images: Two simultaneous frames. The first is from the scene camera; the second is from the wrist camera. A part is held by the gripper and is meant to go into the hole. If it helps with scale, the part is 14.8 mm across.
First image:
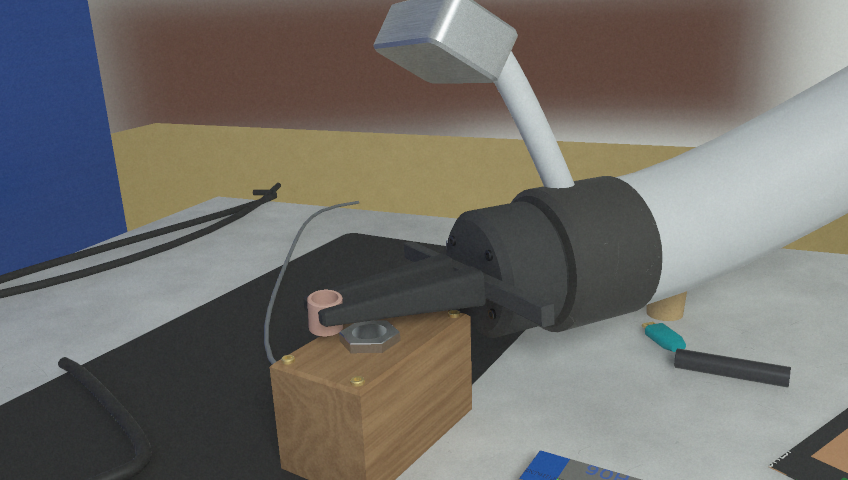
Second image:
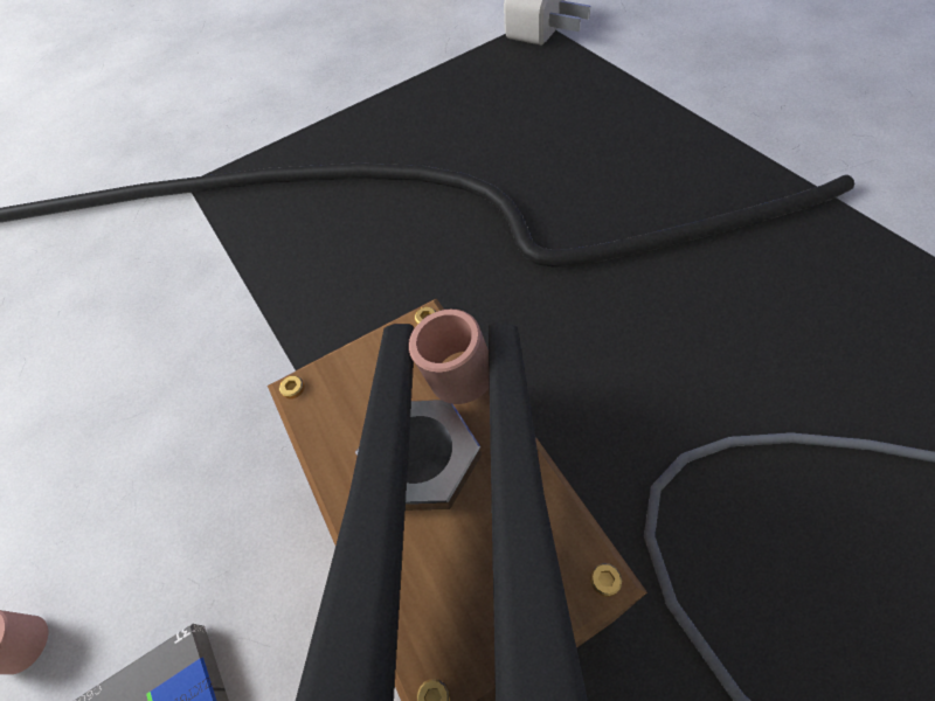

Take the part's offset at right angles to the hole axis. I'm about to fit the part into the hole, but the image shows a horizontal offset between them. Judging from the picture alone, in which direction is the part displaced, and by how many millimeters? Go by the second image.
Right, 14.0 mm.

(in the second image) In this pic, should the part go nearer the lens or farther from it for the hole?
Nearer

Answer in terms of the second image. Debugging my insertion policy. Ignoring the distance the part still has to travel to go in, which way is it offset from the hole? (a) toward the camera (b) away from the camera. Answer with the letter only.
b

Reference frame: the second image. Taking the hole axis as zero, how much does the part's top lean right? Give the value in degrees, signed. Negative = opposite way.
-7.6
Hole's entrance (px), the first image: [369, 331]
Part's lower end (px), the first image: [325, 326]
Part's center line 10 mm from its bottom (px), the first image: [325, 307]
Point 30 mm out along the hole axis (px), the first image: [364, 266]
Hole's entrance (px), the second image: [416, 448]
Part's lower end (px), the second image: [461, 373]
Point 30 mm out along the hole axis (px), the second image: [384, 378]
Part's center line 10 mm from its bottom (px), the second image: [449, 350]
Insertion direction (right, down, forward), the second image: [0.09, 0.53, 0.84]
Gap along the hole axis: 2.2 mm
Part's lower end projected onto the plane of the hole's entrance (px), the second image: [462, 378]
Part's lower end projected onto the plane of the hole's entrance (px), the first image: [326, 331]

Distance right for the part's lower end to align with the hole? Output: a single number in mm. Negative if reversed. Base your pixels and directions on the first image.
18.4

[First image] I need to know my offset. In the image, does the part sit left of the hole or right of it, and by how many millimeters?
Left of it, 18.4 mm
